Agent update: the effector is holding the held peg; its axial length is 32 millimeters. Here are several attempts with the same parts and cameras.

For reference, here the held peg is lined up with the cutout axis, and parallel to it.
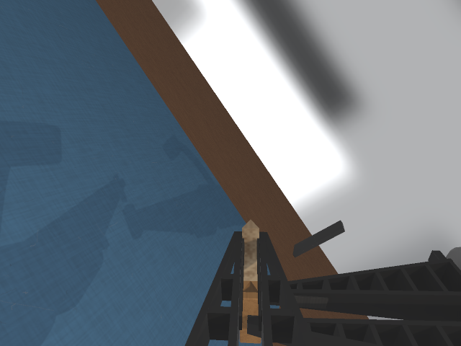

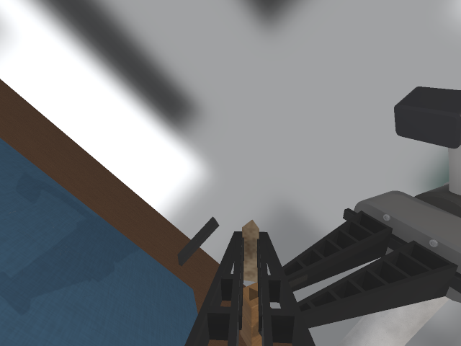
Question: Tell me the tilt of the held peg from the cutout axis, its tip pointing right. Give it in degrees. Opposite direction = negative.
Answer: 0

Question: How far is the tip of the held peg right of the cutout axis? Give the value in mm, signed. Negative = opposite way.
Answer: -1.4

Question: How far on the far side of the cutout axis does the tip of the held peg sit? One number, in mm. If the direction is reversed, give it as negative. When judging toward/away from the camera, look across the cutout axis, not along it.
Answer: +0.6

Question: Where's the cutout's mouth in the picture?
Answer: (254,294)

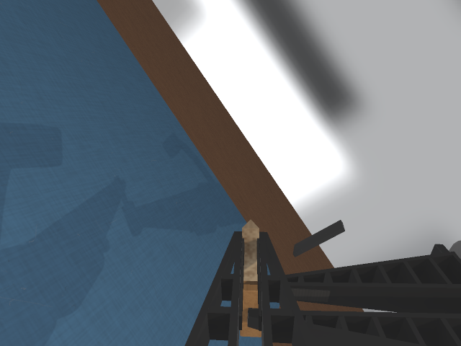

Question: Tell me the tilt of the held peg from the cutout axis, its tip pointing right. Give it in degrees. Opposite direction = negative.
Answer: 0

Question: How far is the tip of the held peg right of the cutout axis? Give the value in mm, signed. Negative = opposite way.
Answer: -0.3

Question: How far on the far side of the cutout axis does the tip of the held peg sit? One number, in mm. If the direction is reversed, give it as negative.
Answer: 0.0

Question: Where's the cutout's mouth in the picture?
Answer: (251,280)

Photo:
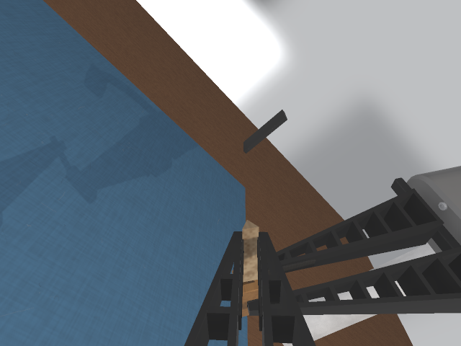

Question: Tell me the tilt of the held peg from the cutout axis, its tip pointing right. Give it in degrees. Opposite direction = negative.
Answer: -4

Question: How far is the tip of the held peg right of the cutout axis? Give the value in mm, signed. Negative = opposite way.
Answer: +2.0

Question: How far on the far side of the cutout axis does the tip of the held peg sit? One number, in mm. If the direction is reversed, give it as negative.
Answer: -0.2

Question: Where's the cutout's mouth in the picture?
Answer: (245,279)

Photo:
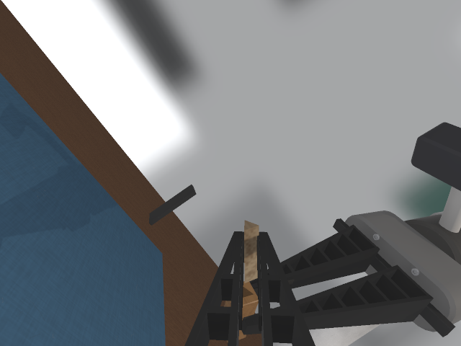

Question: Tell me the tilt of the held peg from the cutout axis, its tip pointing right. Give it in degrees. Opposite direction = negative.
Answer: +13

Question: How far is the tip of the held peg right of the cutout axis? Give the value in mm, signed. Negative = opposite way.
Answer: 0.0

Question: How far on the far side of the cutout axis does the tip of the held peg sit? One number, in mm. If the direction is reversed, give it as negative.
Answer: 0.0

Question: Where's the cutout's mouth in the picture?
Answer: (244,292)

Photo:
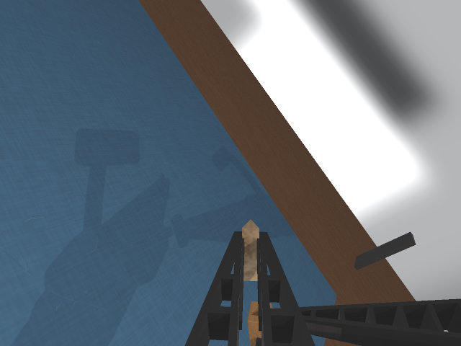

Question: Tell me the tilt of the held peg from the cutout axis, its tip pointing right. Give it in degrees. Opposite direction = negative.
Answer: -5

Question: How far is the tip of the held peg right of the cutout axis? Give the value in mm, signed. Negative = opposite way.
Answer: -2.8

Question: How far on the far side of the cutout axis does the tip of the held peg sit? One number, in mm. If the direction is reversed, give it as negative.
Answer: +0.1

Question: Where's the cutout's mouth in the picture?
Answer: (259,311)

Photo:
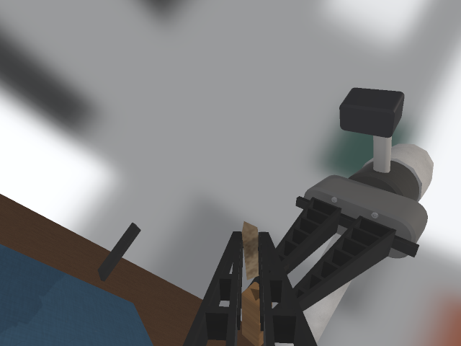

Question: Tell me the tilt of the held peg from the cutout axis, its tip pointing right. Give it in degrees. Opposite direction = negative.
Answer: +4

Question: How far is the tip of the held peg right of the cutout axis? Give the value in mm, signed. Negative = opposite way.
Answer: -3.0

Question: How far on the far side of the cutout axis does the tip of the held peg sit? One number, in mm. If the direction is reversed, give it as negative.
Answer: -2.6

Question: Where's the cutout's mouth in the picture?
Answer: (257,293)

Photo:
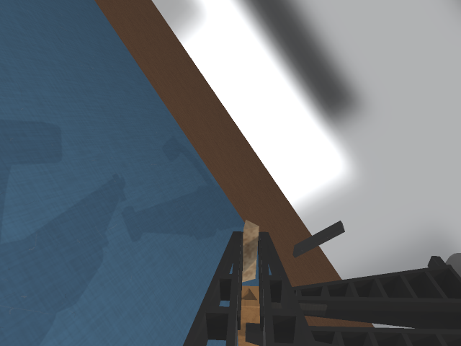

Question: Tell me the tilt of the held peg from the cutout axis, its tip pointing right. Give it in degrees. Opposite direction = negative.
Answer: -3

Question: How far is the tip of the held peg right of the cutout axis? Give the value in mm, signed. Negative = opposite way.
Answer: -1.2

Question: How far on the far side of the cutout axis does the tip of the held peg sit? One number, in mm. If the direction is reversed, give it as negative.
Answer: +2.3

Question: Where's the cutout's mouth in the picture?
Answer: (248,295)
